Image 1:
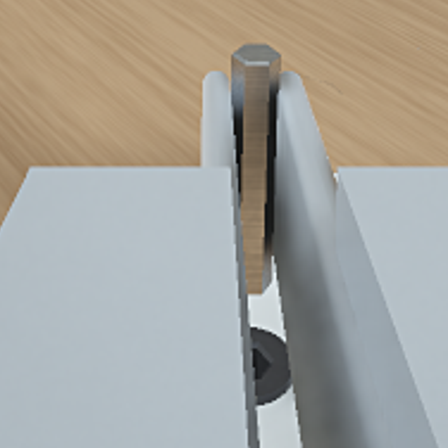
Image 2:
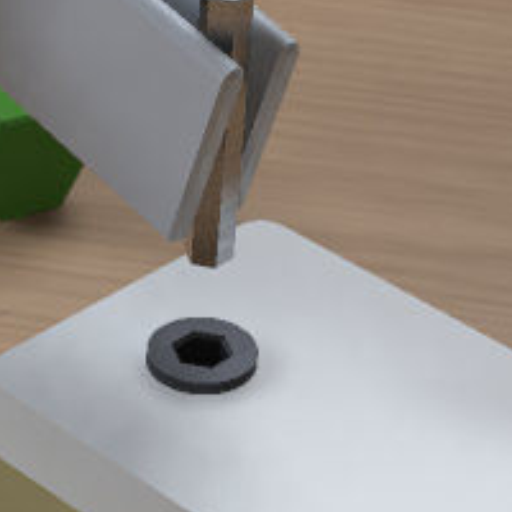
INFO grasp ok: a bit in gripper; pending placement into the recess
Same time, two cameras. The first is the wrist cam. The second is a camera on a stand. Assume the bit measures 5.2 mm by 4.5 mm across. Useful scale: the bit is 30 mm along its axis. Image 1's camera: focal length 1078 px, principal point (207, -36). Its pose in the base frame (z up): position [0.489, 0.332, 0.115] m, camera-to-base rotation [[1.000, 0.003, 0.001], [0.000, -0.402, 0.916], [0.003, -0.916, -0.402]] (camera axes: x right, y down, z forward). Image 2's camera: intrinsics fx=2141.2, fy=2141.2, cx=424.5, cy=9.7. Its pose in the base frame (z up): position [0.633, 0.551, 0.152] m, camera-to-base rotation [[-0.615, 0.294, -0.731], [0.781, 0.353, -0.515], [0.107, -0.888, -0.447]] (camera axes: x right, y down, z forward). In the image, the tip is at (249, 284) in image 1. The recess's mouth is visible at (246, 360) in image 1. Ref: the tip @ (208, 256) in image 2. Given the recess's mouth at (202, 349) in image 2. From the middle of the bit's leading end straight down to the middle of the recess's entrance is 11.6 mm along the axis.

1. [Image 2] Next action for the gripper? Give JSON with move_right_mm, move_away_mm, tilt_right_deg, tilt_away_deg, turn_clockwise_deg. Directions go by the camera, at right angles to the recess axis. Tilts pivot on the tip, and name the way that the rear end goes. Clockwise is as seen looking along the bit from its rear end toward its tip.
{"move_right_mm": 0.1, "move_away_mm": 0.1, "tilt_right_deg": 0, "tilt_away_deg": 0, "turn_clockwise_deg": 0}
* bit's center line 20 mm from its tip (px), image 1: (253, 137)
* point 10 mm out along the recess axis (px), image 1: (247, 294)
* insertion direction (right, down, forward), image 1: [0.00, 0.92, 0.40]
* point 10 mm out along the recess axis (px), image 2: (208, 268)
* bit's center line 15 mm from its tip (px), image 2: (217, 129)
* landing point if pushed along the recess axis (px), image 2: (201, 350)
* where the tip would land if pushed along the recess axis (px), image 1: (247, 360)
